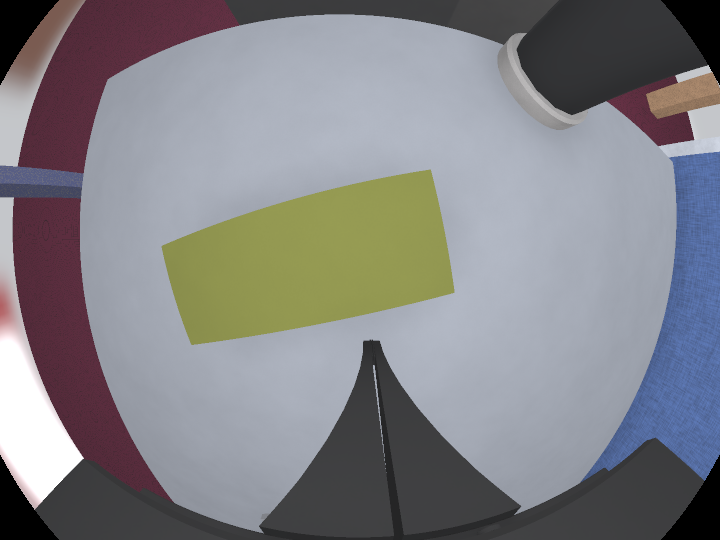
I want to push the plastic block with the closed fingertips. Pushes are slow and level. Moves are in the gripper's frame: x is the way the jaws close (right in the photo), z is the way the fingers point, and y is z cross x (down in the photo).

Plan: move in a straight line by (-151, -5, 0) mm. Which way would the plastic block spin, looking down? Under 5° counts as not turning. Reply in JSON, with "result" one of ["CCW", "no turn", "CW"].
{"result": "no turn"}
